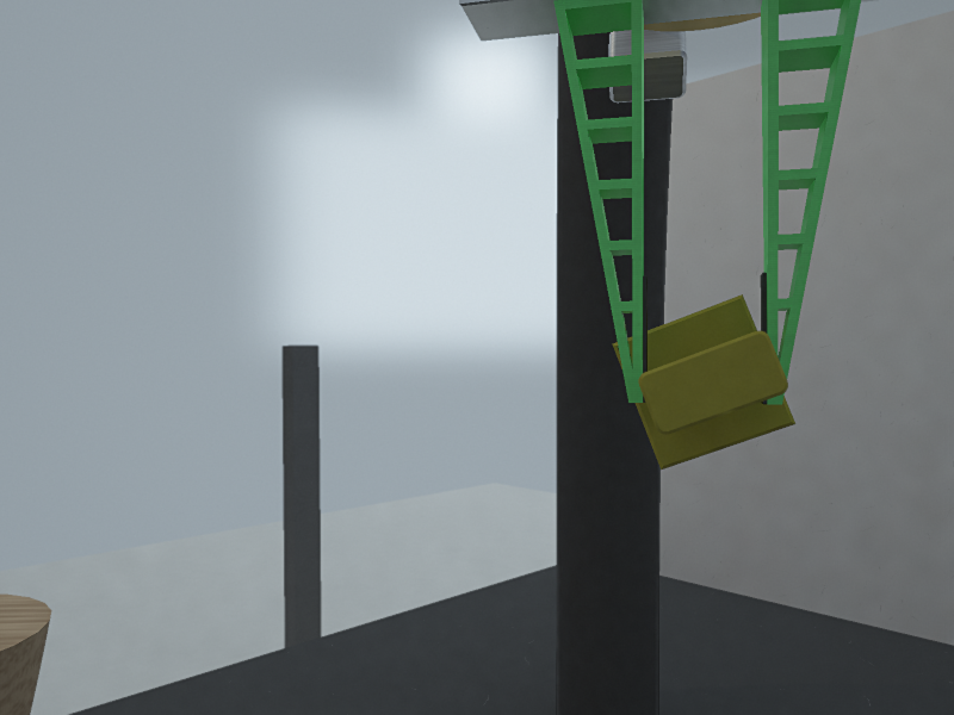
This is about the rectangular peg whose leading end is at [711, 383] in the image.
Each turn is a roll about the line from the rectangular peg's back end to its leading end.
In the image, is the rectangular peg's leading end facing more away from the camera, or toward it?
toward
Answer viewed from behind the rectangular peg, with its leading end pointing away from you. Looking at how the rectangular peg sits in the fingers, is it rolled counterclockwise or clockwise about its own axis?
clockwise
